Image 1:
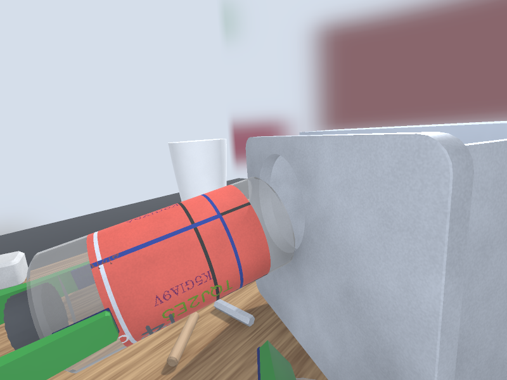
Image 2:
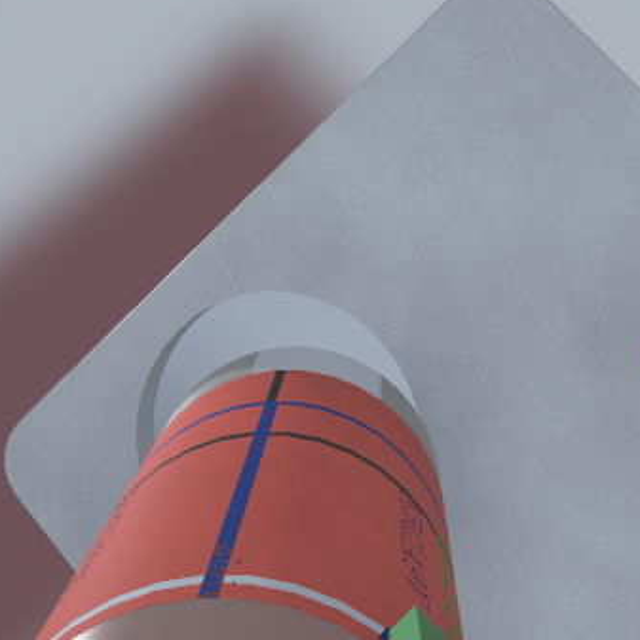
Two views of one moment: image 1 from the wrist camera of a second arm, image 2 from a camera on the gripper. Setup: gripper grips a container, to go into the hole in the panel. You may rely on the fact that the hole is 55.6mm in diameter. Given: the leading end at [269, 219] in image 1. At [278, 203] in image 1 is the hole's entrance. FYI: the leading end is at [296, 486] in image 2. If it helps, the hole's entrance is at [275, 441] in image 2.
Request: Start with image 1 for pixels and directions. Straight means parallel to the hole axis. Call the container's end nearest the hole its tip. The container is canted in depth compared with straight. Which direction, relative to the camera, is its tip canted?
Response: Away from the camera
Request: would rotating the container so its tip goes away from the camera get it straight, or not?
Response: no
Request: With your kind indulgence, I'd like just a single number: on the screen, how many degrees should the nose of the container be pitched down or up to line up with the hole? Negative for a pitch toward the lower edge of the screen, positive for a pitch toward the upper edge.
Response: -11°
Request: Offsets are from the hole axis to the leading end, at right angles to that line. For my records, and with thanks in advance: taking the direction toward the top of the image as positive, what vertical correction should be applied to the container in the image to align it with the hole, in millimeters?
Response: +7.9 mm
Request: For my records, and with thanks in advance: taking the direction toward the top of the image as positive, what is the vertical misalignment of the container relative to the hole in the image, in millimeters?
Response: -7.9 mm
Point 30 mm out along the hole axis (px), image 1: [227, 212]
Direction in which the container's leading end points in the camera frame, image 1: [0.87, -0.33, 0.38]
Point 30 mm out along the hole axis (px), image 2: [219, 500]
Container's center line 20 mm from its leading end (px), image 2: [285, 540]
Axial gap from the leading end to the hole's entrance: 6.4 mm
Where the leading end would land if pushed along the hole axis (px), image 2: [305, 474]
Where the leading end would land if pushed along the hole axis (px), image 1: [279, 217]
